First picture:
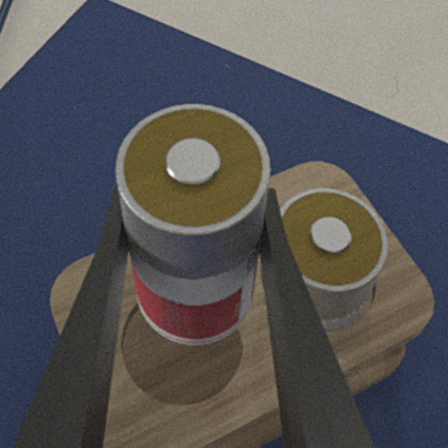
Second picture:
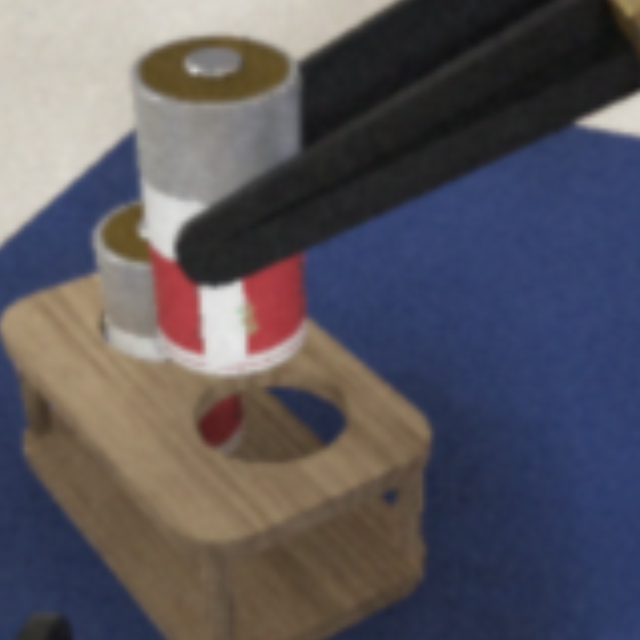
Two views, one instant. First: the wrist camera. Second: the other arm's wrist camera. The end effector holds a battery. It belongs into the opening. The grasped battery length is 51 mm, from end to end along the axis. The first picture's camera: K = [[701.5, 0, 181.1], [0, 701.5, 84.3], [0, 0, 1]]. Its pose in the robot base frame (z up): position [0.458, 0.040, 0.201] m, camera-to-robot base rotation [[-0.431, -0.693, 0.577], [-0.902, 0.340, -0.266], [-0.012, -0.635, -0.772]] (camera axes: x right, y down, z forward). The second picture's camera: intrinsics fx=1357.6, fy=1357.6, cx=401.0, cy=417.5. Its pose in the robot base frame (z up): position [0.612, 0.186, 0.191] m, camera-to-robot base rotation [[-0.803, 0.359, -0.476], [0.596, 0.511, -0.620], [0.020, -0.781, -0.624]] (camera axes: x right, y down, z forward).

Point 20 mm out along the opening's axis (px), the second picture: (267, 323)
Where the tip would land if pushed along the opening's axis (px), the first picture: (194, 315)
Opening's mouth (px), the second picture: (271, 413)
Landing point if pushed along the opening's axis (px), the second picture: (238, 406)
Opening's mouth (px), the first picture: (182, 340)
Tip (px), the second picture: (232, 331)
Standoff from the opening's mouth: 17.0 mm
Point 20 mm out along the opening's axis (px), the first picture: (181, 307)
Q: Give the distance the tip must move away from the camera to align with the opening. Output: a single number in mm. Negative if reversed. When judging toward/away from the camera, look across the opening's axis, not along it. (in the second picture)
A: -2.6
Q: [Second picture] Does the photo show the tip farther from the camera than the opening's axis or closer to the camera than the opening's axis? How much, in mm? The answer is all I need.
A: Farther, 2.6 mm
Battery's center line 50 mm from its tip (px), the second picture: (214, 67)
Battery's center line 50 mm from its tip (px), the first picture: (192, 163)
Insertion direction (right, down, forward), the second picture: [-0.02, 0.78, 0.62]
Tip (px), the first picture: (194, 286)
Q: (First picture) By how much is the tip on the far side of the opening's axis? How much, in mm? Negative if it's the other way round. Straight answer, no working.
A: 5.9
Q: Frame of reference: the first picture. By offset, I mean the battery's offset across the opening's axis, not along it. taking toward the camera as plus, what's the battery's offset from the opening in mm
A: -5.9 mm
